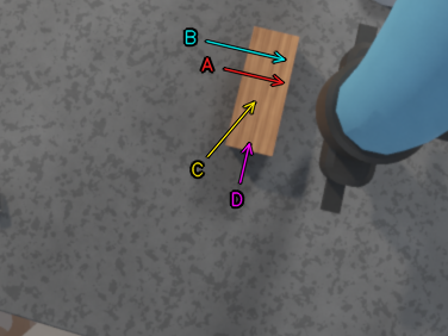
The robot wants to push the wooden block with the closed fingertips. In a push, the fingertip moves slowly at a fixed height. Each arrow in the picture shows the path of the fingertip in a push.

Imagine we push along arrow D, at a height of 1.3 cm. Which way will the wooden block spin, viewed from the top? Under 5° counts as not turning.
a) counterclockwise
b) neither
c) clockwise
b
